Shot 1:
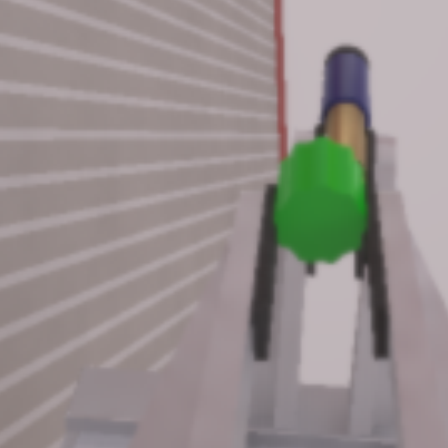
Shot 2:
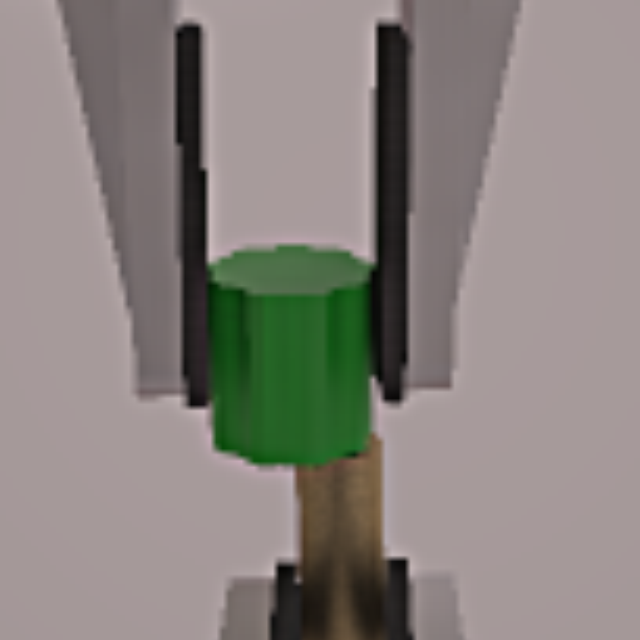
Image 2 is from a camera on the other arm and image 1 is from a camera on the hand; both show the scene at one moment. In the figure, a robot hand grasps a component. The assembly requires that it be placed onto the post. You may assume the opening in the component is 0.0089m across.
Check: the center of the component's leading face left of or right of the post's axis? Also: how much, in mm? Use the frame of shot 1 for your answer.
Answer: 4.6 mm left
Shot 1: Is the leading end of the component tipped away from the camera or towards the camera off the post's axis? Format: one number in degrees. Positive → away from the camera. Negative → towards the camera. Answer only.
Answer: -3
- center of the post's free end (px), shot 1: [344, 176]
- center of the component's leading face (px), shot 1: [320, 173]
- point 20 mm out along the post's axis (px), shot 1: [343, 233]
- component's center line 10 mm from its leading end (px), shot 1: [320, 202]
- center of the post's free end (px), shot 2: [338, 442]
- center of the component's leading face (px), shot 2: [291, 435]
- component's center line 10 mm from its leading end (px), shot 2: [290, 339]
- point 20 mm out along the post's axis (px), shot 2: [331, 244]
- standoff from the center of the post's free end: 0.7 mm
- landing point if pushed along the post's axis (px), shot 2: [291, 441]
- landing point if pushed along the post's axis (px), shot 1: [320, 171]
